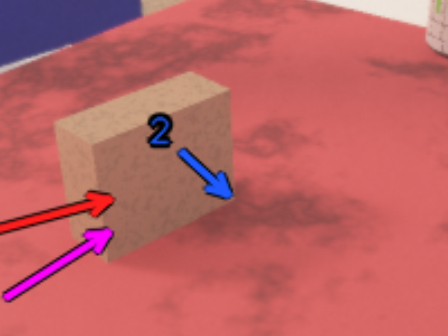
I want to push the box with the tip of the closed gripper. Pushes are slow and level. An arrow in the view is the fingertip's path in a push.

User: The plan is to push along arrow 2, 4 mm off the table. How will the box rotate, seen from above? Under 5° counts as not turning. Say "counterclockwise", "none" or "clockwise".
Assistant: clockwise
